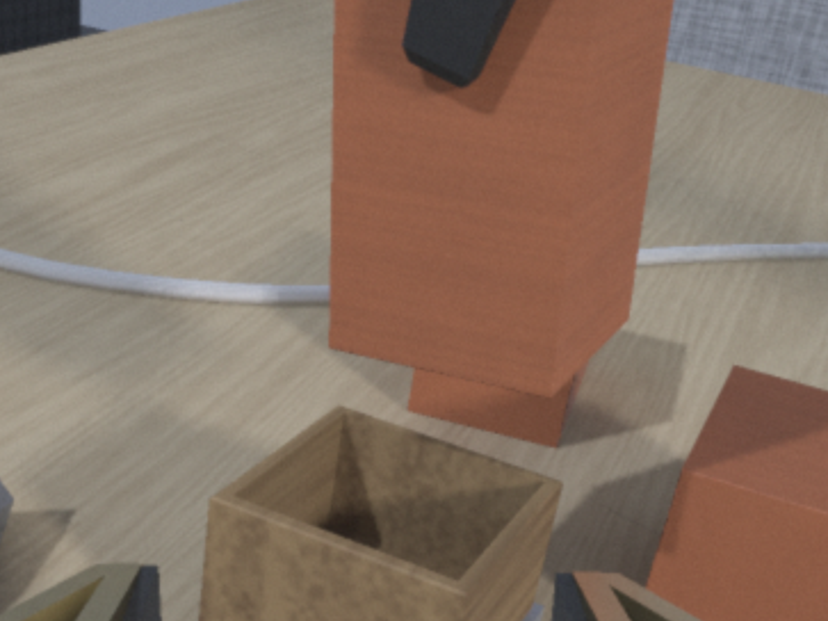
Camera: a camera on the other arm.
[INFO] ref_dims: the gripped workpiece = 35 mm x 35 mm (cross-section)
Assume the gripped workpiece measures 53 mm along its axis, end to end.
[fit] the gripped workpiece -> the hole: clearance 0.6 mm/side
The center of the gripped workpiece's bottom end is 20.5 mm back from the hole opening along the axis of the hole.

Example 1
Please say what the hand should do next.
Swing the gripped workpiece's top 6° to the right, pivoting on its tip. Move the gripped workpiece 9 mm to the left and 16 mm toward the viewer. Then push it straight in.
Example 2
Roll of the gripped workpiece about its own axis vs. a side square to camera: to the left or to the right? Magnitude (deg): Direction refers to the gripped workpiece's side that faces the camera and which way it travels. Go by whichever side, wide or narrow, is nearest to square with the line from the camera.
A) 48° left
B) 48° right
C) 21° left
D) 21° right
C
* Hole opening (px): (395, 488)
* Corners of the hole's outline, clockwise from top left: (232, 495), (344, 412), (545, 481), (458, 581)
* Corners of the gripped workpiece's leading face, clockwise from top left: (328, 349), (428, 282), (628, 321), (550, 399)
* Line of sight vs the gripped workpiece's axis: 69°
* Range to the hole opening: 19.7 cm
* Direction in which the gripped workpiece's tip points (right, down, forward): [-0.02, 0.85, 0.52]
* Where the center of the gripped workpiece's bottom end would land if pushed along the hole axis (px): (459, 453)
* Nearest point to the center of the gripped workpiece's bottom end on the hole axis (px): (417, 363)
